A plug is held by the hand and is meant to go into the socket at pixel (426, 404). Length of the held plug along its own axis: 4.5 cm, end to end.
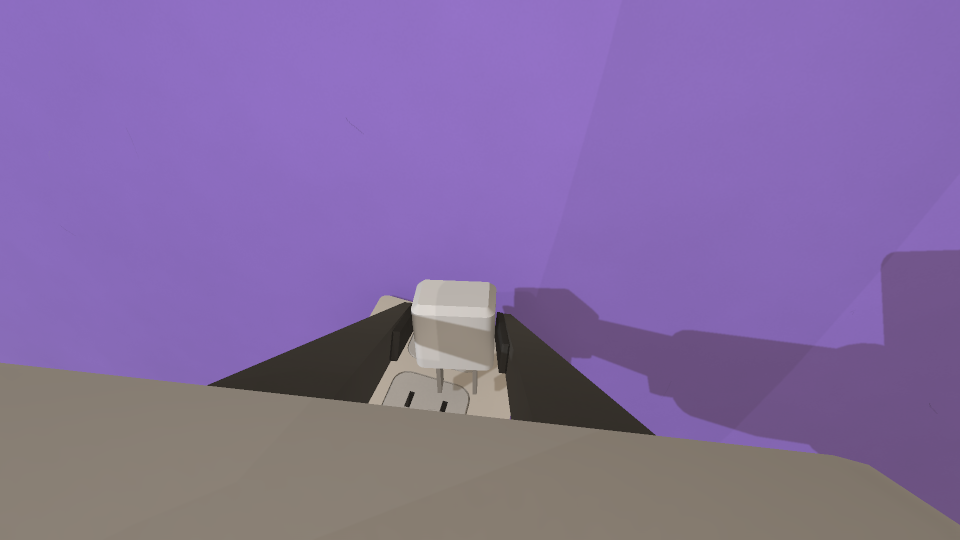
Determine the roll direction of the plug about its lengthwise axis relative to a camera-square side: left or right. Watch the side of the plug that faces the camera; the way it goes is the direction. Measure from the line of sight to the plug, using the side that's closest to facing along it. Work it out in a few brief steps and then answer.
Across its tip, its midline runs from (438, 386) to (477, 388)
Square to the camera, that would run from (438, 388) to (477, 386)
So it's rolled about 7° left
Answer: left
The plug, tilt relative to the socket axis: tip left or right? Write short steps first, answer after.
Tip at (457, 387)
30 mm back along its center line: (455, 328)
If it were straight, that would be at (471, 333)
The difference has a component of 15.9 px left
At about 3.04 px/mm, that's 15.9 / 3.04 = 5.2 mm
Its tail end leans asin(5.2 / 30) = 10° that way, so its tip points right
Answer: right
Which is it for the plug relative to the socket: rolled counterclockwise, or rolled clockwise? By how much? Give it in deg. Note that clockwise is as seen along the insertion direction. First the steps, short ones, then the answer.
Across its tip, its midline runs from (438, 386) to (477, 388)
Matched to the socket, that would run from (439, 384) to (476, 390)
So it's rolled about 9° counterclockwise
Answer: counterclockwise, 9°
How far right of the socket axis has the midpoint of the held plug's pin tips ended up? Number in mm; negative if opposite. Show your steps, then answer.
Tip at (457, 387), socket at (426, 404)
Gap along the axis ≈ 4.4 mm
Pushed straight in, it lands at (456, 394)
Its miss has a component of 27.3 px right
Scale that way ≈ 2.71 px/mm
Offset = 27.3 / 2.71 = 10.1 mm
Answer: 10.1
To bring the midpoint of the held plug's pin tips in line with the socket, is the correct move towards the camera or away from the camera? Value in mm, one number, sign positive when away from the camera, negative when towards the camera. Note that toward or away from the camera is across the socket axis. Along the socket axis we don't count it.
-6.7
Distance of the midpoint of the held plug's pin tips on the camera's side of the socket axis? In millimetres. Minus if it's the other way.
-6.7
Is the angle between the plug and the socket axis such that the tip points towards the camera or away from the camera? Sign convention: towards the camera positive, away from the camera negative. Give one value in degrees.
3
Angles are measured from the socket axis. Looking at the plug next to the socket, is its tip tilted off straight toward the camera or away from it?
Its tip is tilted off toward the camera.
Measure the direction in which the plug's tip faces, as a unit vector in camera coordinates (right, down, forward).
[-0.01, 0.80, 0.60]
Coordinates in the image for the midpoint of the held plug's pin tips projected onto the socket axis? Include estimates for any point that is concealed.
(427, 397)
